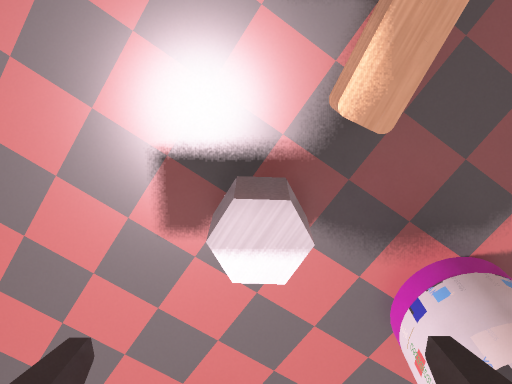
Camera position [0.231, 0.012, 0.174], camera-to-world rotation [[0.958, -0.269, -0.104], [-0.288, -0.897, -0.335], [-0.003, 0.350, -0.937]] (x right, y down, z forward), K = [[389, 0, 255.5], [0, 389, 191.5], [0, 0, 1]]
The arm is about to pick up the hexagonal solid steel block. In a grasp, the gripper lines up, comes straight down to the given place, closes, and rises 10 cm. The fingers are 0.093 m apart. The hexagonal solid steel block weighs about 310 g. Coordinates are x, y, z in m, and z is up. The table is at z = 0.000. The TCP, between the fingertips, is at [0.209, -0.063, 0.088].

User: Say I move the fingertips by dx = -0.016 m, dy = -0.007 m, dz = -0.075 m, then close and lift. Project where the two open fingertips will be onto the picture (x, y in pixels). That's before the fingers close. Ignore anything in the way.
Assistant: [132, 250] and [329, 249]

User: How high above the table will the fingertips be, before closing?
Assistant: 0.013 m

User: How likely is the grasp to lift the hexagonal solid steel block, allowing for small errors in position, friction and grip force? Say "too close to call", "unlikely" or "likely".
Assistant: too close to call

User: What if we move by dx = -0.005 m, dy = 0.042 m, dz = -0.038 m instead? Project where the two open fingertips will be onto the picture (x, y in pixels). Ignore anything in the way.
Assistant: [71, 173] and [347, 171]

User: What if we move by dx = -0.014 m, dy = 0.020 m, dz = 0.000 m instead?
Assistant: [13, 299] and [364, 297]

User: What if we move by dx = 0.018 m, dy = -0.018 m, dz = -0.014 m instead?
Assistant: [184, 346] and [472, 345]

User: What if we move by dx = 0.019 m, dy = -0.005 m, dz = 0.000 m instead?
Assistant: [161, 346] and [496, 344]

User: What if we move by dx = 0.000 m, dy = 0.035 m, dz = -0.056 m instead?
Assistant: [111, 172] and [353, 170]
